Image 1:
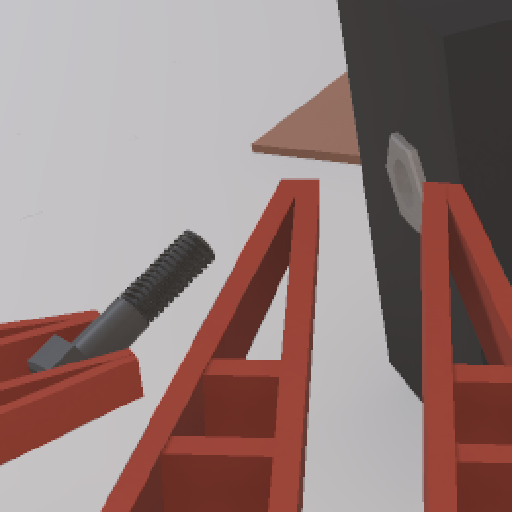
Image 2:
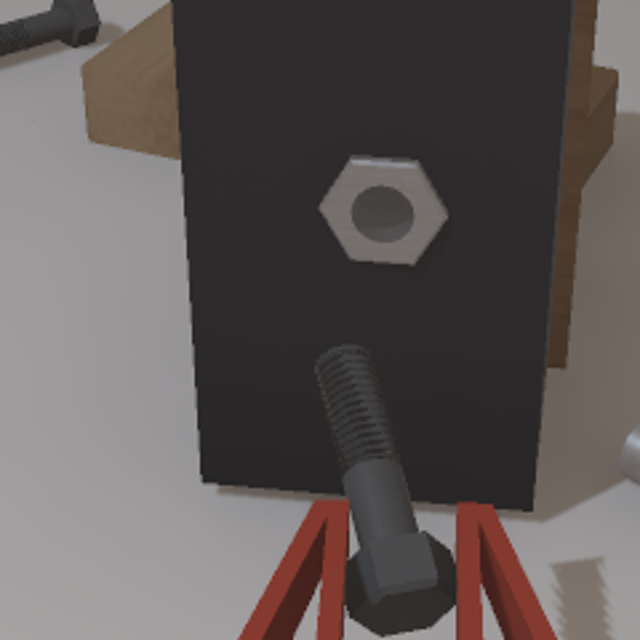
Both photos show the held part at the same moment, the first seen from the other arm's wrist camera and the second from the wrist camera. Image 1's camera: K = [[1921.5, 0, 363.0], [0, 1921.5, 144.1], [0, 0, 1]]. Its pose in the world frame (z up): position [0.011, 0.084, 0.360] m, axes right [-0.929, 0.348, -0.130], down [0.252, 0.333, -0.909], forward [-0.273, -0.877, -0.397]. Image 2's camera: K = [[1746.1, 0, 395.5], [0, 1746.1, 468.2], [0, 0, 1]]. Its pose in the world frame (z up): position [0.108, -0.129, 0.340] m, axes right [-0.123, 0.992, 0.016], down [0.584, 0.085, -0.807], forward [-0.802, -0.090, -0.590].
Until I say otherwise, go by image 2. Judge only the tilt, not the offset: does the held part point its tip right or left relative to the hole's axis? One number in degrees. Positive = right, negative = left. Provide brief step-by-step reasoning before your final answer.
Tip at [342, 361]
20 mm back along its center line: [387, 531]
If it were straight, that would be at [310, 479]
The difference has a component of 89.1 px right
At about 10.84 px/mm, that's 89.1 / 10.84 = 8.2 mm
Its back end leans asin(8.2 / 20) = 24° that way, so its tip points left
Answer: -24
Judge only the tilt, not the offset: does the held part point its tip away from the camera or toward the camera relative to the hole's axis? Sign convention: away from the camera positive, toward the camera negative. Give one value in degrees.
-18
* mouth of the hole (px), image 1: [403, 184]
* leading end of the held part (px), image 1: [200, 244]
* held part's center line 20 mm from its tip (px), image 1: [99, 346]
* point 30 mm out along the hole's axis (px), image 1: [202, 240]
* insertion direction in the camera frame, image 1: [0.93, -0.25, 0.27]
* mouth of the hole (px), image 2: [382, 214]
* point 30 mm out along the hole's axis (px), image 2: [343, 355]
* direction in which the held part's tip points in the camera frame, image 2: [-0.22, -0.83, 0.51]
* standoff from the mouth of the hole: 30.4 mm
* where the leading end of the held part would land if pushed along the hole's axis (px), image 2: [382, 218]
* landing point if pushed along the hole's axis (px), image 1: [404, 187]
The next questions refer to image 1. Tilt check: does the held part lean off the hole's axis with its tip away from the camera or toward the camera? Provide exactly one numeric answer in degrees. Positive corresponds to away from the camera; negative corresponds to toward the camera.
10
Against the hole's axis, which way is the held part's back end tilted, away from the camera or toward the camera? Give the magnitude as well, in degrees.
toward, 10°
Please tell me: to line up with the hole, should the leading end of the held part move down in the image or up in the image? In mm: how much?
up, 0.5 mm
